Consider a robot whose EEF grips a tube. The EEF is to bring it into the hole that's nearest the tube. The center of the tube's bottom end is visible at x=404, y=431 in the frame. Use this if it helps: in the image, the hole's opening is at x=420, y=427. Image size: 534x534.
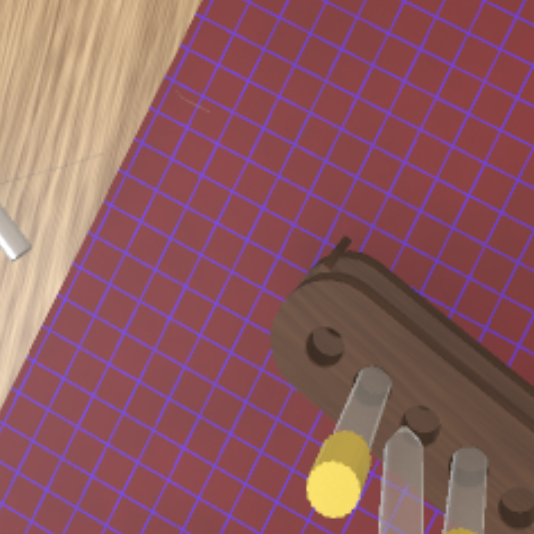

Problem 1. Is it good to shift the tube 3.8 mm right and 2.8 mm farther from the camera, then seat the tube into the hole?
Not yet. Tilt the tube's back end 8° left, pivoting on its tip. Then make that move, and guide it straight in.
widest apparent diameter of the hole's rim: 40 px
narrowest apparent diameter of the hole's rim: 38 px
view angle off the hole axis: 30°
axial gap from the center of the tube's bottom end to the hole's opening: 8.5 mm
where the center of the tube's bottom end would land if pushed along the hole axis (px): x=409, y=412
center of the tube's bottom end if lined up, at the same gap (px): x=416, y=446
